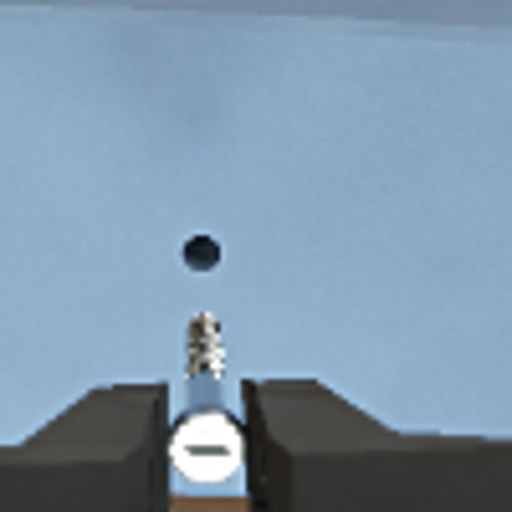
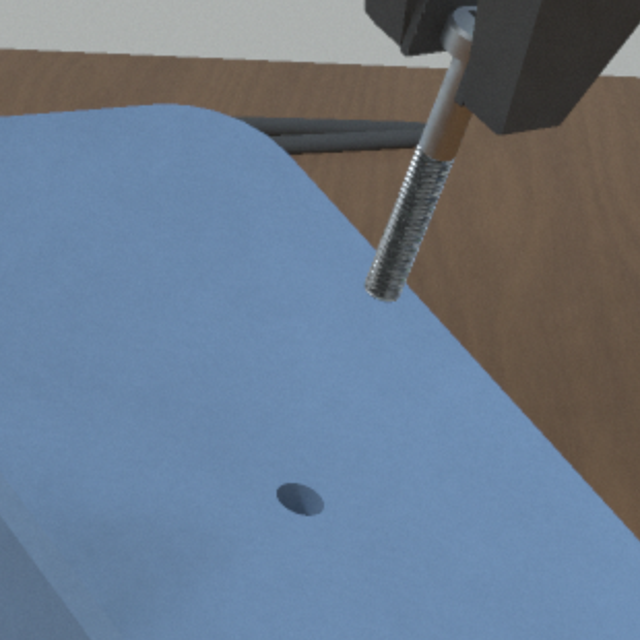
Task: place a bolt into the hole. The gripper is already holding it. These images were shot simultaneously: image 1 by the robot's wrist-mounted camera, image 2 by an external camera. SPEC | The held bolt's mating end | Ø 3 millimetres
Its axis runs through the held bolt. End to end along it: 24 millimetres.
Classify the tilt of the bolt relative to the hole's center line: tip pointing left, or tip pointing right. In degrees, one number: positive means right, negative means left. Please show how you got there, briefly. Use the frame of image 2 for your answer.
Tip at (381, 291)
10 mm back along its center line: (423, 185)
If it were straight, that would be at (422, 184)
The difference has a component of 0.7 px right
At about 13.39 px/mm, that's 0.7 / 13.39 = 0.1 mm
Its rear end leans asin(0.1 / 10) = 1° that way, so its tip points left
So: -1
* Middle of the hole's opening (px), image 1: (201, 253)
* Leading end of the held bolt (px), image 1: (203, 327)
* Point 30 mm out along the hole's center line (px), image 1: (205, 369)
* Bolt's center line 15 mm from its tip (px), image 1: (205, 397)
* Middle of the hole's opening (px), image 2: (300, 499)
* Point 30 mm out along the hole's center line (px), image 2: (419, 191)
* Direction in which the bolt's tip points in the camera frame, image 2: [-0.30, 0.83, 0.46]
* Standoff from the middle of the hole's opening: 20.6 mm
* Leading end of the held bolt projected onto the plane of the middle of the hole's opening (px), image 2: (300, 499)
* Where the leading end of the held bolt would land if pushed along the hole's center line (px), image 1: (201, 254)
